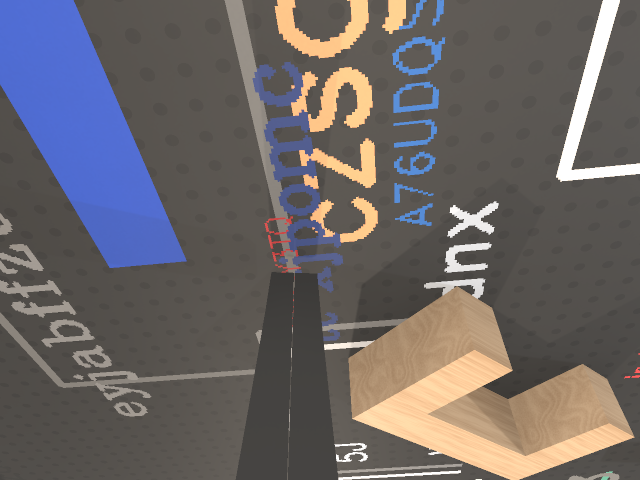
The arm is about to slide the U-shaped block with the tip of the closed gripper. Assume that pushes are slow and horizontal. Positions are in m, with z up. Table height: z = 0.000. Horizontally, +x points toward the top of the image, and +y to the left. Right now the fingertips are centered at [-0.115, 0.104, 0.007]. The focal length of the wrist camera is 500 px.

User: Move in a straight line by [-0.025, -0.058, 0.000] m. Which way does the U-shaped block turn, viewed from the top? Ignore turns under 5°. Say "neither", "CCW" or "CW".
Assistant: CW

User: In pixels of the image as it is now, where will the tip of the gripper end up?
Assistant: [470, 336]

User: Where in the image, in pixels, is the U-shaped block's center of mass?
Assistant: [476, 403]

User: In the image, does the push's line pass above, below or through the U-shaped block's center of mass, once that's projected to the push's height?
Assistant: Above it
